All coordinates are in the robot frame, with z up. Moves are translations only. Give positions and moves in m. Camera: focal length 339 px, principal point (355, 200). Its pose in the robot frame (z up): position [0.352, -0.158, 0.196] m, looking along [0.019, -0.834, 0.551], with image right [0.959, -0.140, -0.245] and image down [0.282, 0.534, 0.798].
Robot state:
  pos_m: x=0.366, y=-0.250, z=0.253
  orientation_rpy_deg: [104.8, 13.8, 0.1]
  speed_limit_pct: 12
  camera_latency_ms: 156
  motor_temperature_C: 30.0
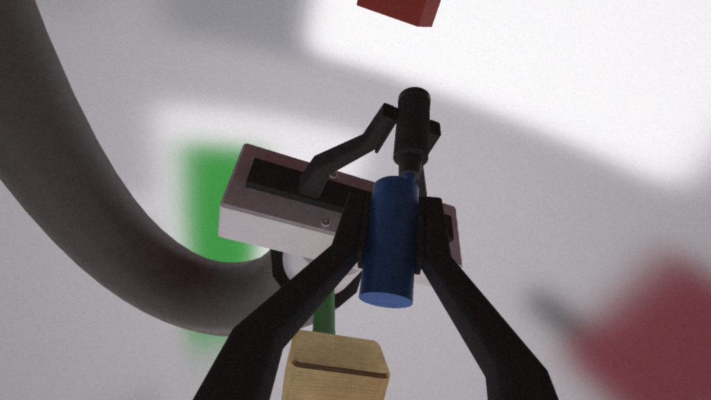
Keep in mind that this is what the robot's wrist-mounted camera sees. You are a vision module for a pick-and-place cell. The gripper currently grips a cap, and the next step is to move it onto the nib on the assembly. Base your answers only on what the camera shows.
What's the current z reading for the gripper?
0.253 m
